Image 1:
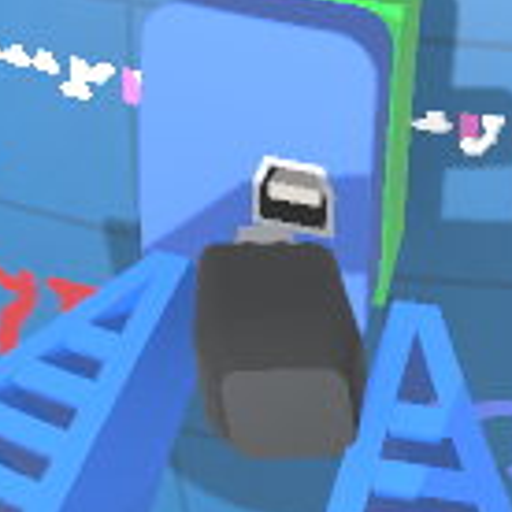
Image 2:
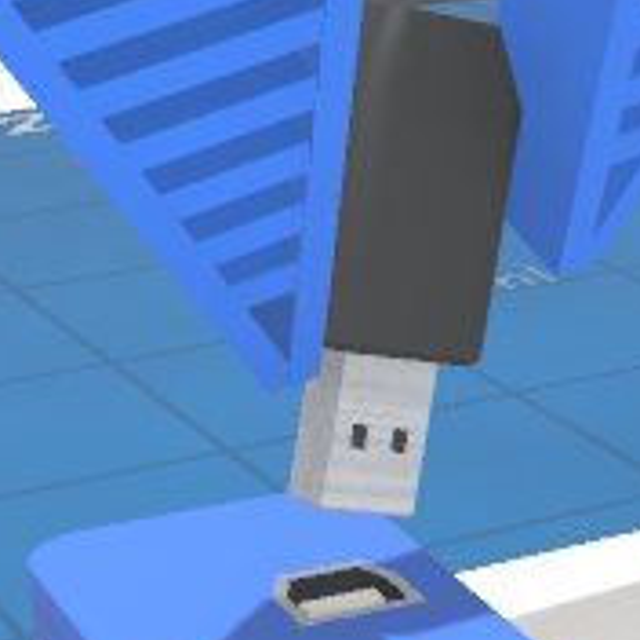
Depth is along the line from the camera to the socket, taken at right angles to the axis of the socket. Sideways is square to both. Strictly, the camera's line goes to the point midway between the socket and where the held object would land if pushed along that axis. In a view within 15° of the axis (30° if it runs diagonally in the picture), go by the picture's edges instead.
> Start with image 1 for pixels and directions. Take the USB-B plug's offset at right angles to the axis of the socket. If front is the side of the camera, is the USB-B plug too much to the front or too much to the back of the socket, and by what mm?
Too much to the back, 4.2 mm.
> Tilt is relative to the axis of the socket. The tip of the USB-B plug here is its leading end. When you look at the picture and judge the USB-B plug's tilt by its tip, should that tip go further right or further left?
The tip should go further right.
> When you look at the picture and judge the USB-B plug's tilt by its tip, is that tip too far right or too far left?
The tip is too far left.
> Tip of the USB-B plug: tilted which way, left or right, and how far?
11° to the left
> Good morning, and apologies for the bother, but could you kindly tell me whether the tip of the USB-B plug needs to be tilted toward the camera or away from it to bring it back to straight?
Toward
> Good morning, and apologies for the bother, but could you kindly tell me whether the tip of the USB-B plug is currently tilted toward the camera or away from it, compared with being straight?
Away
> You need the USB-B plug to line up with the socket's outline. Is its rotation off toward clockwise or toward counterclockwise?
It's off toward counterclockwise.
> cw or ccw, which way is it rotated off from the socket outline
ccw
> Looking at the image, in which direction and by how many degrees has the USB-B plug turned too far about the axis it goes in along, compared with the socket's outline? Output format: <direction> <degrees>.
counterclockwise 6
